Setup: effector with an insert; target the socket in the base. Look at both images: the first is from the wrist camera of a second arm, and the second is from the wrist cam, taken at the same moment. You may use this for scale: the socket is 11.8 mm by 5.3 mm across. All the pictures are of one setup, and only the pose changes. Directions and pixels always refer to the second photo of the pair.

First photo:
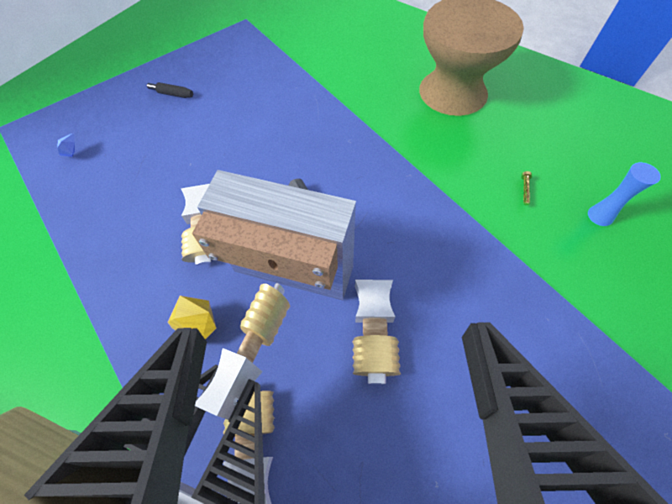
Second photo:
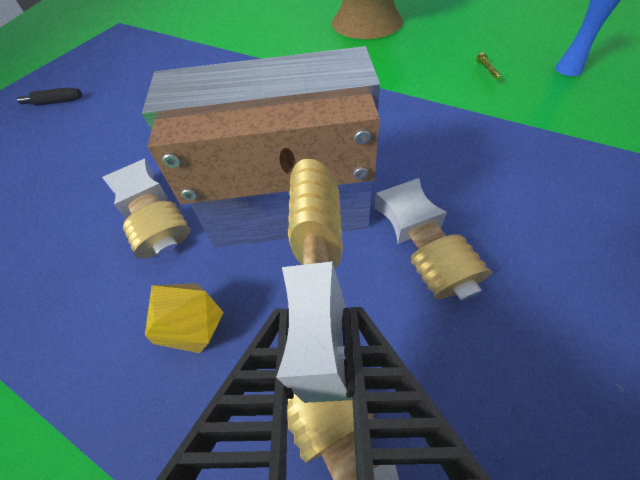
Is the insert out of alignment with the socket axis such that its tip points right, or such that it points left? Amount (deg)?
5° right

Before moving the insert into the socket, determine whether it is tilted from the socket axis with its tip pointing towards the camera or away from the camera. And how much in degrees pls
0°

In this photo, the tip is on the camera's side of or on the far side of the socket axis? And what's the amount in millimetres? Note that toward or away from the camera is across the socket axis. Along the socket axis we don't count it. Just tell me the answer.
1.1 mm to the camera's side
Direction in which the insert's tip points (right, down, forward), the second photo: [-0.02, -0.81, 0.58]
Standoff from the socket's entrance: 11.5 mm

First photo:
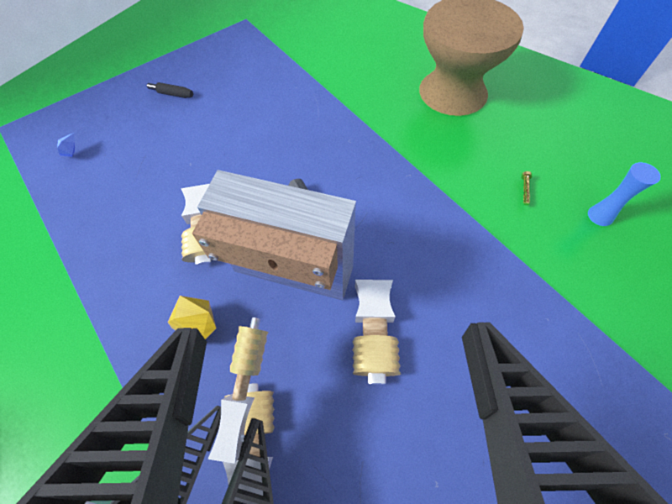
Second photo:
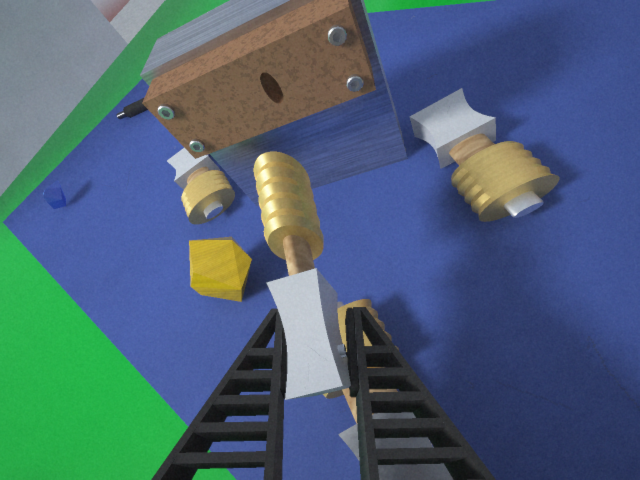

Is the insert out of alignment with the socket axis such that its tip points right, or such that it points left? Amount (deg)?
12° left

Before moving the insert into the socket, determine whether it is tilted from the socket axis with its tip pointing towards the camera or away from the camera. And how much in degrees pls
8° towards

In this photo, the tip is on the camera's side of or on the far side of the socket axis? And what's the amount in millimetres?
7.3 mm to the far side
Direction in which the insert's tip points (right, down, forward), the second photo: [-0.21, -0.89, 0.41]
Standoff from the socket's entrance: 27.3 mm

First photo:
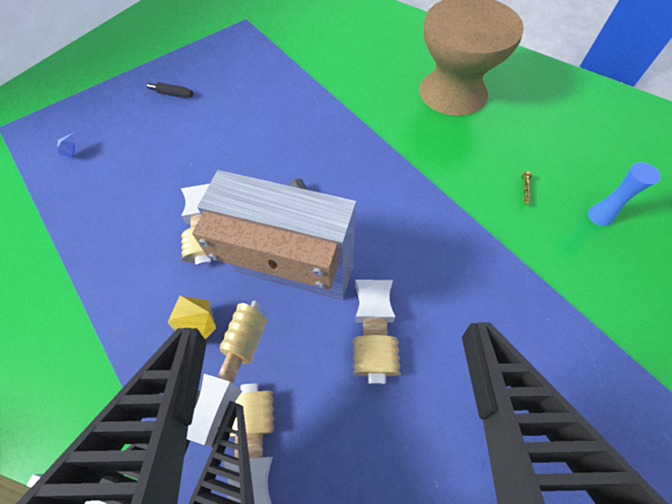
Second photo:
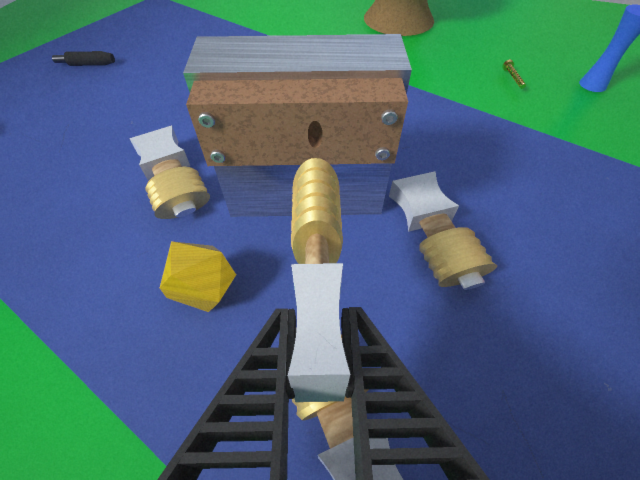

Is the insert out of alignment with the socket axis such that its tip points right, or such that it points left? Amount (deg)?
0°

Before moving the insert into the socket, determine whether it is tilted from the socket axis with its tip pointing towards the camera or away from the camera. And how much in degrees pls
0°

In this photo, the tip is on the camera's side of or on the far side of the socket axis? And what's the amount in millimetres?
0.0 mm
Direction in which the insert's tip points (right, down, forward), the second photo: [-0.02, -0.81, 0.58]
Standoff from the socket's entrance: 22.7 mm

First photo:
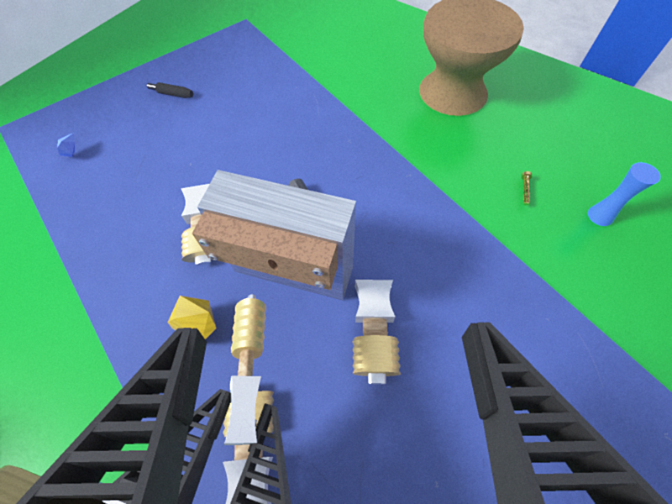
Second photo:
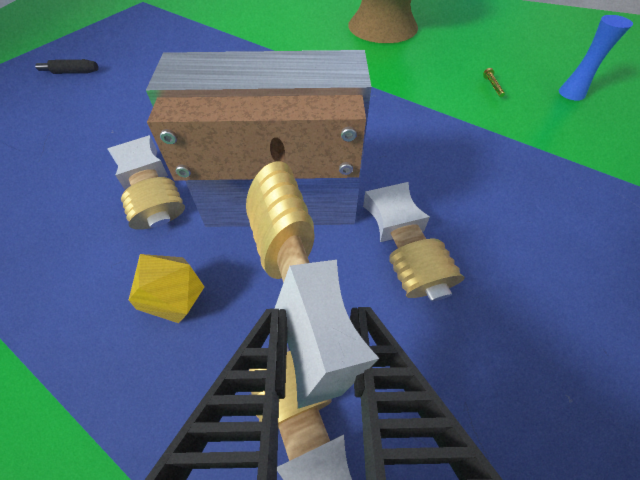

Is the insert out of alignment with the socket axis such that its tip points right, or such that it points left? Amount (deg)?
17° left

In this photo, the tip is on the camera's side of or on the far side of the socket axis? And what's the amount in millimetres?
4.3 mm to the camera's side
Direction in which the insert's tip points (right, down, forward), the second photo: [-0.32, -0.77, 0.54]
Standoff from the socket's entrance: 21.8 mm

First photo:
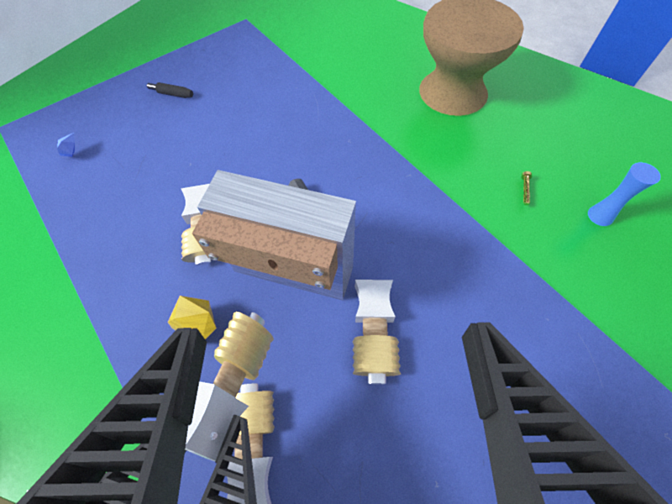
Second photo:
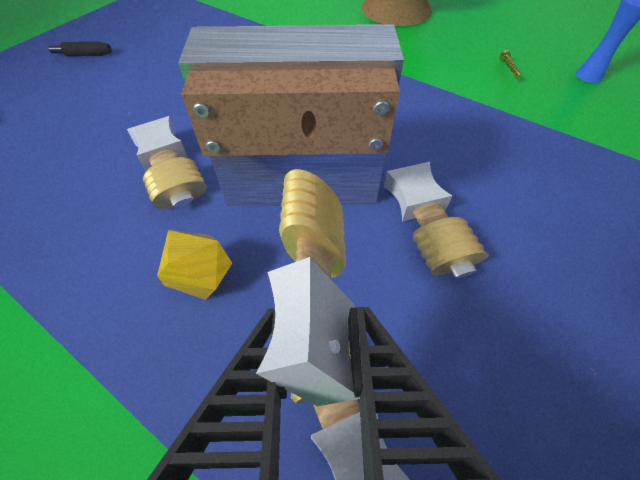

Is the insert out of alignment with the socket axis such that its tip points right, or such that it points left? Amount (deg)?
1° right

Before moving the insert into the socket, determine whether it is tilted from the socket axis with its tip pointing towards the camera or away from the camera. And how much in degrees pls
7° away

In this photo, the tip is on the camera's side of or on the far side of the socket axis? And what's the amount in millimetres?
4.9 mm to the far side
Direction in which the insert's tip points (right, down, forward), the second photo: [0.00, -0.75, 0.66]
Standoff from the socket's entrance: 27.5 mm
